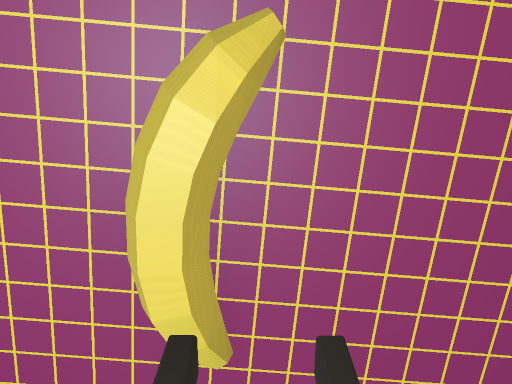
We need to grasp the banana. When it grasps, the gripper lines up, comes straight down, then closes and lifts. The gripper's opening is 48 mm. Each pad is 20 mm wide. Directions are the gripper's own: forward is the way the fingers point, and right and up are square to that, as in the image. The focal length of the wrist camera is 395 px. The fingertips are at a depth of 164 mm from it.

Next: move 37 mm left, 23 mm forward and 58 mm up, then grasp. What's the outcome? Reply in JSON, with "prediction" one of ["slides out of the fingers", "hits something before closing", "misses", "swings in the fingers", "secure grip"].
{"prediction": "secure grip"}

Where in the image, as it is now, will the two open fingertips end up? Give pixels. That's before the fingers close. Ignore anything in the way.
(115, 201) and (227, 202)
